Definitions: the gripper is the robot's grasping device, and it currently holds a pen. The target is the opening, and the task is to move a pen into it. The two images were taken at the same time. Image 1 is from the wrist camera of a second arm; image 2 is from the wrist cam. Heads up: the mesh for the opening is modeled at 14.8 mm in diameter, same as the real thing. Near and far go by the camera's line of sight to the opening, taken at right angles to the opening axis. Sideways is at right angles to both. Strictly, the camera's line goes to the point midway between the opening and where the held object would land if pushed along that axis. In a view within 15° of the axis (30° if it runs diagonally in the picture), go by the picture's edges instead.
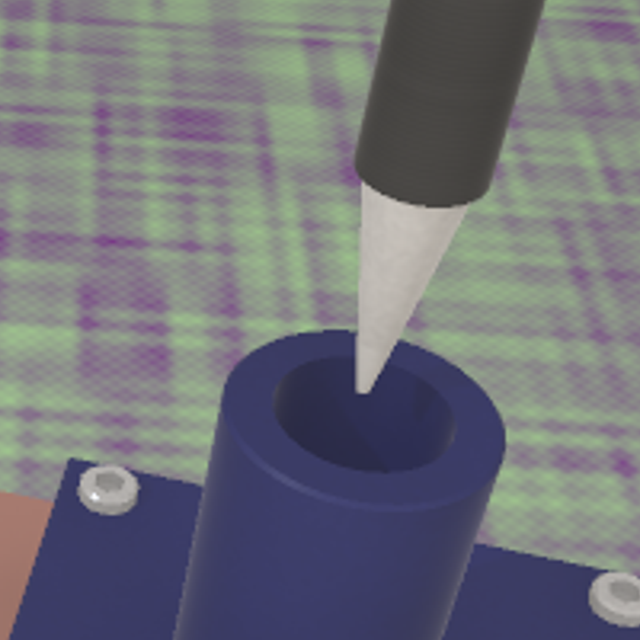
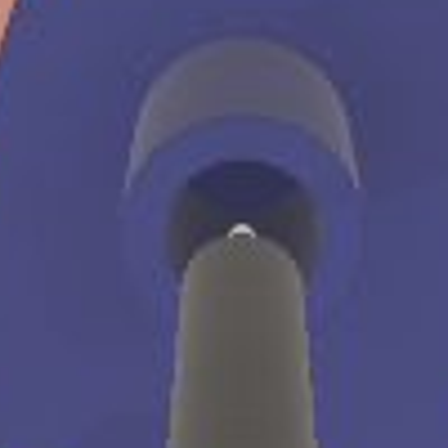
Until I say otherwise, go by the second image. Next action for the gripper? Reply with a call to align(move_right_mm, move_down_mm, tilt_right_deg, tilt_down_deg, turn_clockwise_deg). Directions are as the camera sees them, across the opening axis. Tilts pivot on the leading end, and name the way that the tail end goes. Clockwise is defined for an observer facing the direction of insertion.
align(0.1, 1.2, 0, 0, 0)
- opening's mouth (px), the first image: [363, 412]
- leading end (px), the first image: [363, 390]
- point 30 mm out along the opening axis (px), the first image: [450, 88]
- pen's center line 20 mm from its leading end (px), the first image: [418, 183]
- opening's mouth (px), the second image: [242, 237]
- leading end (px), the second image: [242, 228]
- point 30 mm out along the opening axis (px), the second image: [242, 329]
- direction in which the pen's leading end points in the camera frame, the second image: [0.00, -0.21, 0.98]
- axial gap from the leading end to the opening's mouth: 1.4 mm
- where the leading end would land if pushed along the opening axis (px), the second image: [242, 224]
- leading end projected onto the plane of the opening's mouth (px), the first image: [359, 403]
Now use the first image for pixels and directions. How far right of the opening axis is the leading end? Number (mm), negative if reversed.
-0.5
